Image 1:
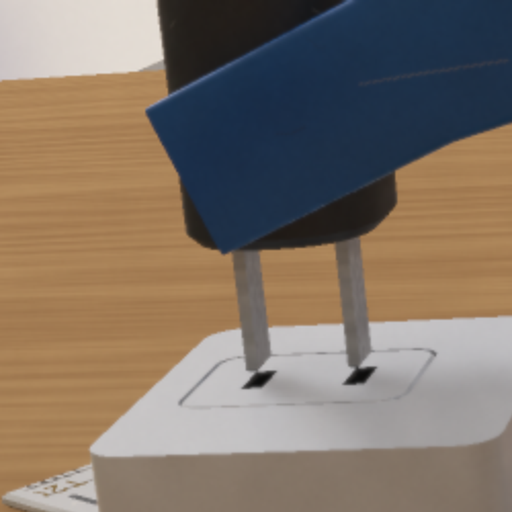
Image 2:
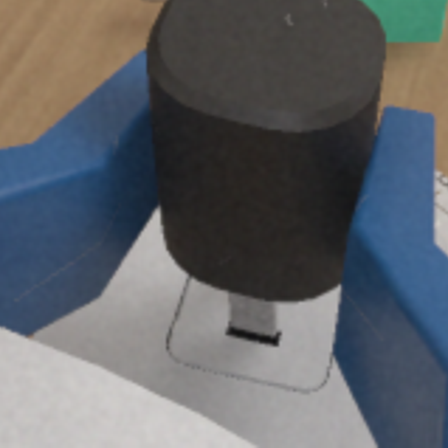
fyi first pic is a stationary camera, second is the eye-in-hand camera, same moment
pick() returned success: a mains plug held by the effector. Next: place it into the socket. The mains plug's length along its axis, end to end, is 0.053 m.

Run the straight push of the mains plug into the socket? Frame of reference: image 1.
Yes. It's lined up and straight, so slide it straight in.
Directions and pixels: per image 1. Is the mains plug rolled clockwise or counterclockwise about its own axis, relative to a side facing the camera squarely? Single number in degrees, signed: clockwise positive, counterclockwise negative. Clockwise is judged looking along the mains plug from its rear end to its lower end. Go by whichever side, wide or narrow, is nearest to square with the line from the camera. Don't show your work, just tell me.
16
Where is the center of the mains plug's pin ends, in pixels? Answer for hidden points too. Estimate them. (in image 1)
[309, 363]
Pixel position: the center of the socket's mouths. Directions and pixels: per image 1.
[309, 377]
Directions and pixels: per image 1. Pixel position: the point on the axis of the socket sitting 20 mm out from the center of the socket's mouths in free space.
[290, 216]
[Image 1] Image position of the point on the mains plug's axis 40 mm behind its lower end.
[271, 32]
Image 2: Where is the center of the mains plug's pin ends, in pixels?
[263, 293]
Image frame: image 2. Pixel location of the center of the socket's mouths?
[263, 298]
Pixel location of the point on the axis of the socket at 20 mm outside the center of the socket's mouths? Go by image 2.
[262, 220]
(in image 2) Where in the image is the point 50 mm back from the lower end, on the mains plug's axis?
[267, 55]
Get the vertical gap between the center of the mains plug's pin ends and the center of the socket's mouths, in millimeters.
2 mm
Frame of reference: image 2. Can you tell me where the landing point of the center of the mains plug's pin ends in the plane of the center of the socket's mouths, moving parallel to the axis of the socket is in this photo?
[263, 299]
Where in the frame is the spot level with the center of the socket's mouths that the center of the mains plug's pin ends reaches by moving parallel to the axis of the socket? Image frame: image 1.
[311, 377]
